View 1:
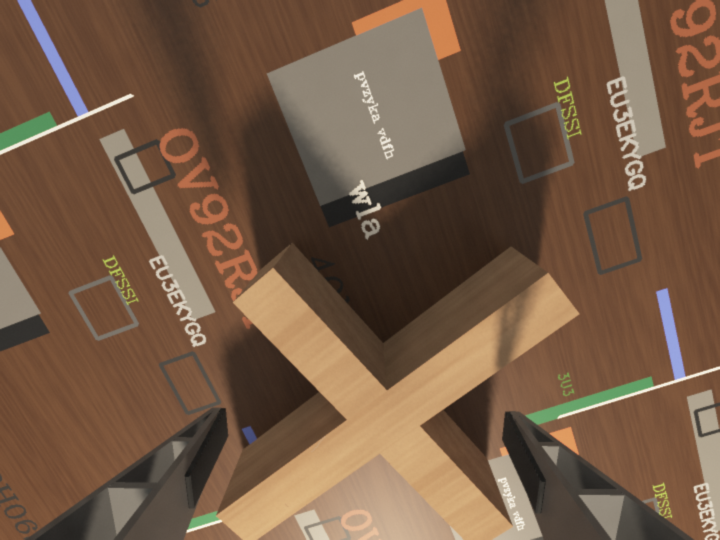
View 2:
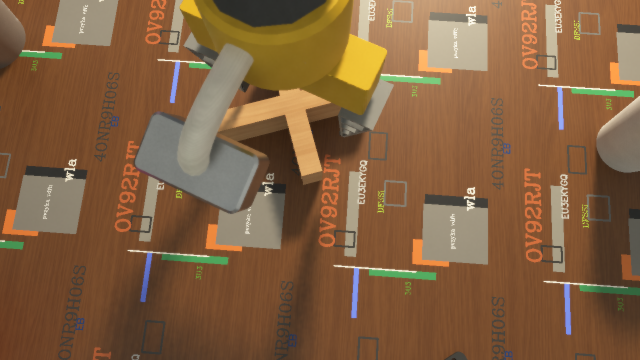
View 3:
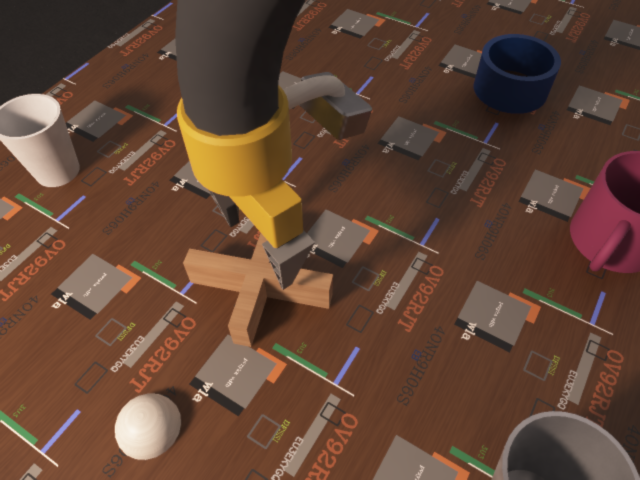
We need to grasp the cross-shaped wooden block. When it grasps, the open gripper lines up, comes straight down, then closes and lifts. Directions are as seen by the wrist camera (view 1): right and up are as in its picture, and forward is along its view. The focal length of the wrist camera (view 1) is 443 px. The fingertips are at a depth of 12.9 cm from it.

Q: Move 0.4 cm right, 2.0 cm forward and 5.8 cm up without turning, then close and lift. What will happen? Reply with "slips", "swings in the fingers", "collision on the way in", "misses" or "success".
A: collision on the way in

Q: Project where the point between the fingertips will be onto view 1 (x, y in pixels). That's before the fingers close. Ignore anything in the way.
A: (377, 229)
